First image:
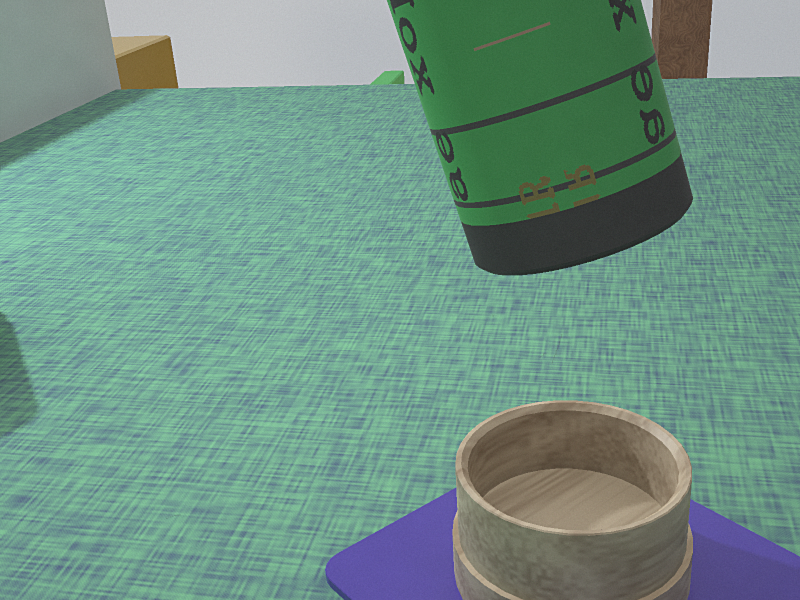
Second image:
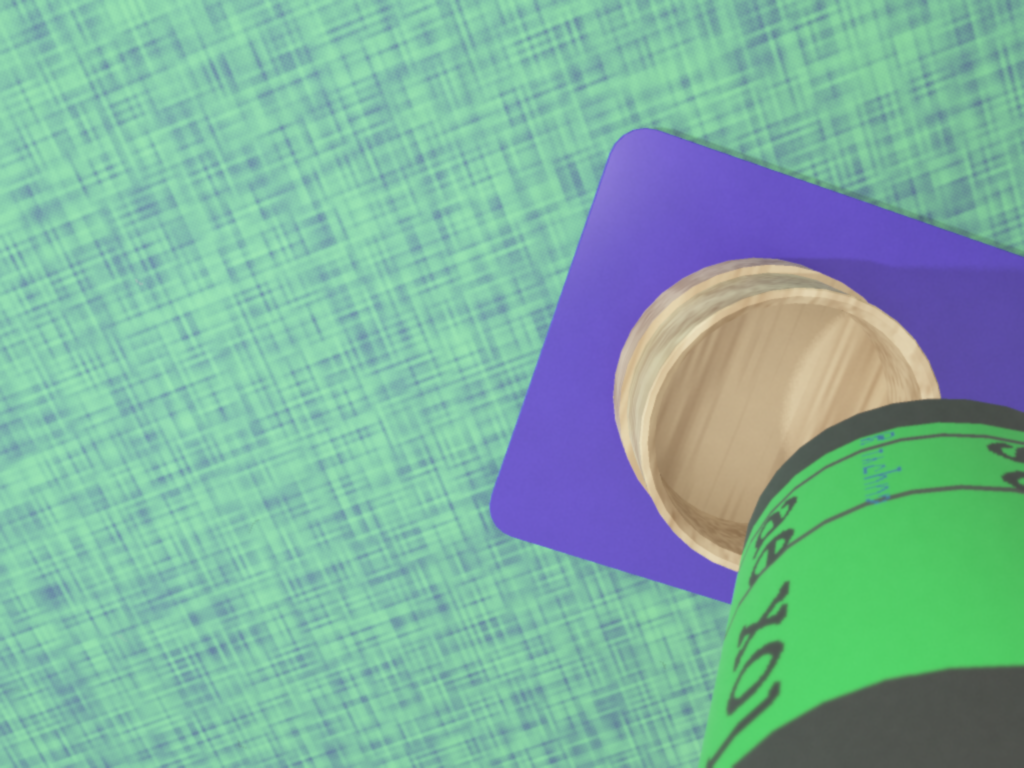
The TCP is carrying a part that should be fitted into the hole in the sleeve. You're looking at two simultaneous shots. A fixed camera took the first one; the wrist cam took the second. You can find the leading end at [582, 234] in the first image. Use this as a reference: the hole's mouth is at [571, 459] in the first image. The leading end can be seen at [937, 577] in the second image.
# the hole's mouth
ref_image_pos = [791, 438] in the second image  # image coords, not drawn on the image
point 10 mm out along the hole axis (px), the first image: [571, 432]
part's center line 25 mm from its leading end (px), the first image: [556, 149]
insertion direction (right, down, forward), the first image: [0.06, 0.91, 0.42]
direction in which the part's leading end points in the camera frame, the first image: [0.33, 0.91, 0.25]
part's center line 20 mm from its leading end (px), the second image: [951, 638]
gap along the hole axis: 76.1 mm
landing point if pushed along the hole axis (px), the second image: [800, 438]
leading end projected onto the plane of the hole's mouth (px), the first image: [577, 461]
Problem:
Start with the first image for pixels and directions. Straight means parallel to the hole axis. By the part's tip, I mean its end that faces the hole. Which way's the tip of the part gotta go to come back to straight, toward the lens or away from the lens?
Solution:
Away
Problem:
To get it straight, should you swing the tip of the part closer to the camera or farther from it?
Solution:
farther
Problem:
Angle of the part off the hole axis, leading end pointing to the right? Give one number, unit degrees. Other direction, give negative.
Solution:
16.9
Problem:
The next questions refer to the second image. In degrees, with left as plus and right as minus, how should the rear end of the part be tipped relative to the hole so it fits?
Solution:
-17.8°
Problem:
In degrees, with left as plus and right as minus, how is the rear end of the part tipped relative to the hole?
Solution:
+17.8°
